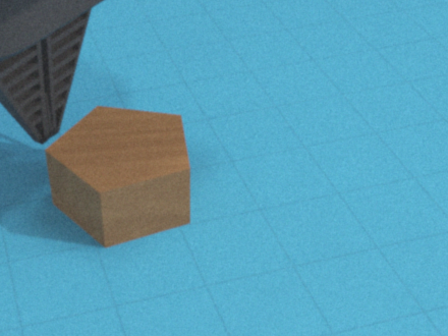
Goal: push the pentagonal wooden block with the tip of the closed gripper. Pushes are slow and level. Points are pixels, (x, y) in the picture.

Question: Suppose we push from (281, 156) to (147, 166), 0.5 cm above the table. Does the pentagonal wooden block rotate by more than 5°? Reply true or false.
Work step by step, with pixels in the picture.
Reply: In the picture, it goes mostly left.
The center of mass is at (124, 172). Projected to the push's height, it's at (125, 188).
The push's line passes above the center of mass.
Pushing left, above the center of mass, turns it counterclockwise.
Answer: true
